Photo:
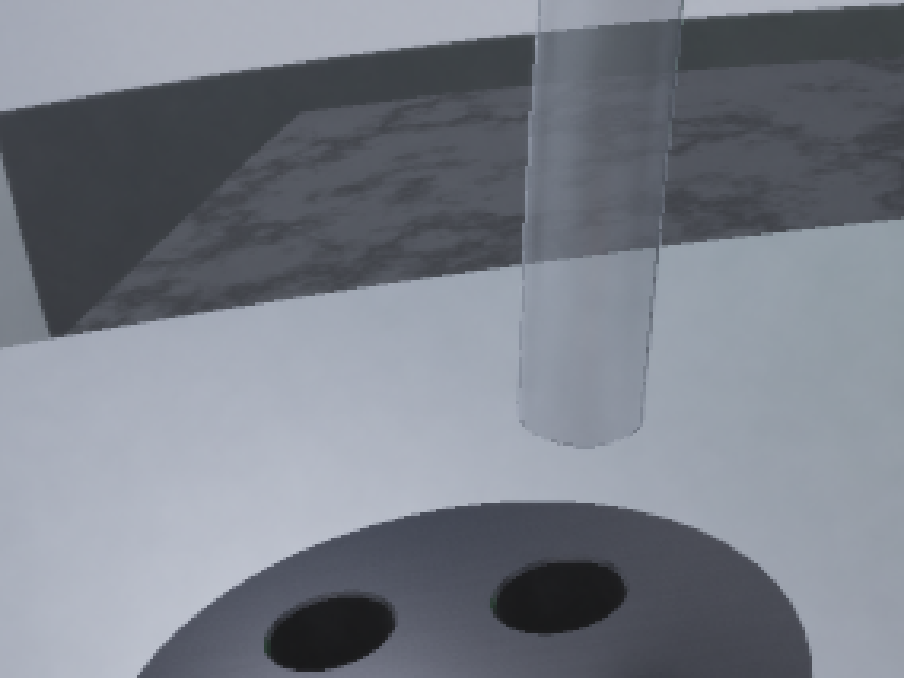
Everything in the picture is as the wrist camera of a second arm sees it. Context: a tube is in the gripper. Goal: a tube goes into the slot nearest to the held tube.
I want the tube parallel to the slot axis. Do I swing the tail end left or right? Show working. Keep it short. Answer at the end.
Leading end at (579, 417)
50 mm back along its center line: (597, 162)
If it were straight, that would be at (542, 160)
The difference has a component of 53.4 px right
At about 5.83 px/mm, that's 53.4 / 5.83 = 9.2 mm
Its tail end leans asin(9.2 / 50) = 11° that way, so its leading end points left
=> left

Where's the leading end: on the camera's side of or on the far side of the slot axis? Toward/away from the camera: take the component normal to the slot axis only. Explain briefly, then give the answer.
Leading end at (579, 417), slot at (559, 593)
Gap along the axis ≈ 34.9 mm
Pushed straight in, it lands at (604, 574)
Its miss has a component of 11.0 px away from the camera
Scale that way ≈ 2.74 px/mm
Offset = 11.0 / 2.74 = 4.0 mm
=> far side

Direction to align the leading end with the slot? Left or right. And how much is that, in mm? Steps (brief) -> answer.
Leading end at (579, 417), slot at (559, 593)
Gap along the axis ≈ 34.9 mm
Pushed straight in, it lands at (604, 574)
Its miss has a component of 47.9 px right
Scale that way ≈ 5.07 px/mm
Offset = 47.9 / 5.07 = 9.4 mm
=> left, 9.4 mm

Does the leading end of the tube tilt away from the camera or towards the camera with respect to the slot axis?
away
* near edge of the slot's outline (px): (564, 630)
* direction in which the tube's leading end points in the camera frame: [-0.13, 0.85, 0.51]
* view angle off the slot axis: 57°
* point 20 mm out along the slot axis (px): (543, 505)
